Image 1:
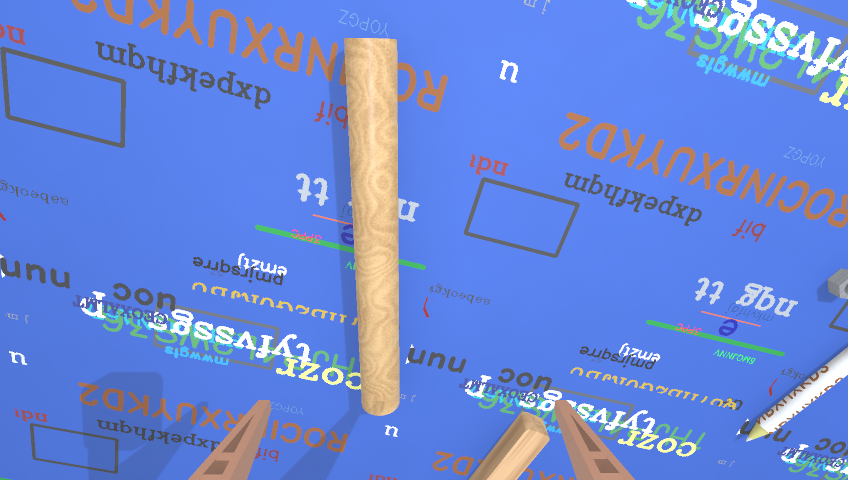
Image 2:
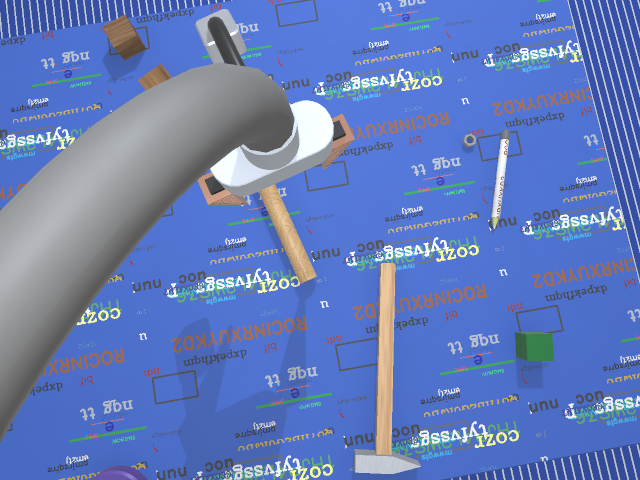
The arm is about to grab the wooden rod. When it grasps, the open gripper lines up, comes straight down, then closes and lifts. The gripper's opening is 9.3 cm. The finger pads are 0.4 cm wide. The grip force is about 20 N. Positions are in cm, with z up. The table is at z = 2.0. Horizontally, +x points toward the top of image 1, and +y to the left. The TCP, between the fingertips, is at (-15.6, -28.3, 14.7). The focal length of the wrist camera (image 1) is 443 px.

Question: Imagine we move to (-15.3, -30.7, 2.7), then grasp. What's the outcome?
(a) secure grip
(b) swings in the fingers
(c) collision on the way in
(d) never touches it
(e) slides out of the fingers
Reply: c
